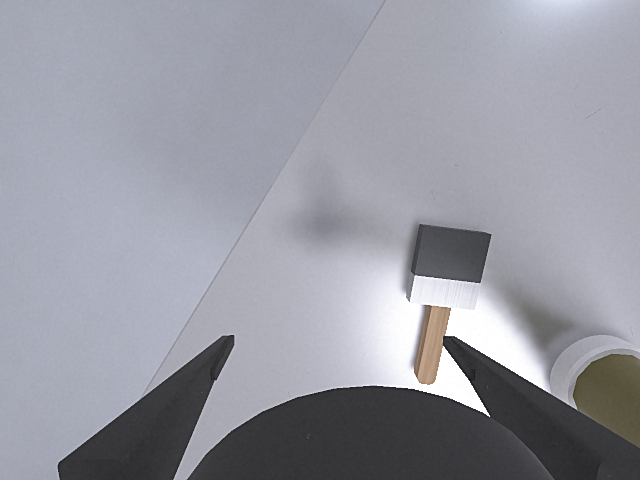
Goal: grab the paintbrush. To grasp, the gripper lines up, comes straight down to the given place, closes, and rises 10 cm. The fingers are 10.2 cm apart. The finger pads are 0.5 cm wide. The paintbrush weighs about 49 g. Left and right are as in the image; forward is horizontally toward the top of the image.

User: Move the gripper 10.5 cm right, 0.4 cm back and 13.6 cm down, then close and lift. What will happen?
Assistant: It's held firmly, and lifts cleanly.

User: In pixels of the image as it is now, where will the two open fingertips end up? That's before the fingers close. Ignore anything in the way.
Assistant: (388, 270) and (499, 270)

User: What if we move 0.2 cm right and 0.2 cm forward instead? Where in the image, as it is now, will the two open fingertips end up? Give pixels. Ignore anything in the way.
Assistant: (238, 336) and (446, 336)

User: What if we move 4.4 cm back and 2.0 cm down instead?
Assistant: (247, 392) and (423, 392)

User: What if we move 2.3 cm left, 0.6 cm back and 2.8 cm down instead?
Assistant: (208, 325) and (384, 325)

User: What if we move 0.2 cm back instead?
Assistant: (234, 343) and (442, 343)

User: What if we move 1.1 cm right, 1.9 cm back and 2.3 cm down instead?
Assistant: (265, 351) and (443, 351)

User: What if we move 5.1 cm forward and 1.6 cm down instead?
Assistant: (237, 230) and (437, 231)

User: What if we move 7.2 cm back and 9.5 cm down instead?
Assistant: (268, 363) and (392, 363)

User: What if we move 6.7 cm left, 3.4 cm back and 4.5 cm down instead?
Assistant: (152, 354) and (309, 354)
